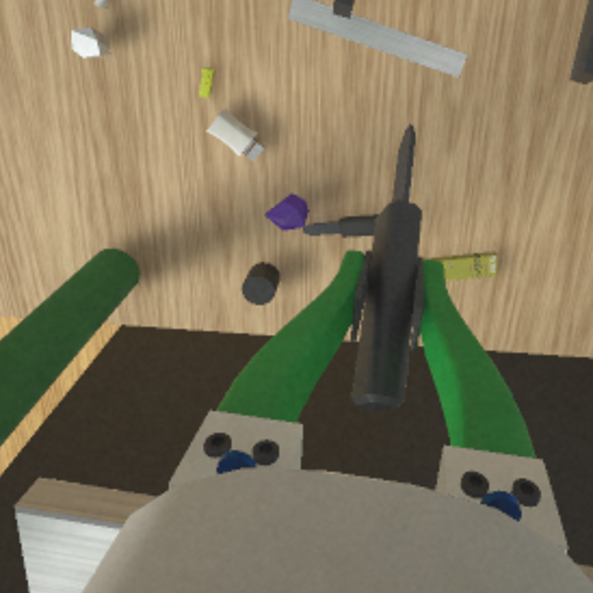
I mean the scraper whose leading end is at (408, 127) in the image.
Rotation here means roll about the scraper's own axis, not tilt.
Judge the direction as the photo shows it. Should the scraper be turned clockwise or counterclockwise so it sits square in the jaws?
counterclockwise

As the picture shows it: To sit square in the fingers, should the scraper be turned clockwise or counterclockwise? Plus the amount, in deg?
counterclockwise, 19.3°

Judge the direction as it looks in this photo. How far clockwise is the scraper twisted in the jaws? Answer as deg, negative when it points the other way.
19.3

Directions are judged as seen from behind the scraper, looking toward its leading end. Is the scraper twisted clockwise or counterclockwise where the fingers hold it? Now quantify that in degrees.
clockwise, 19.3°

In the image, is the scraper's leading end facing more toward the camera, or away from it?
away
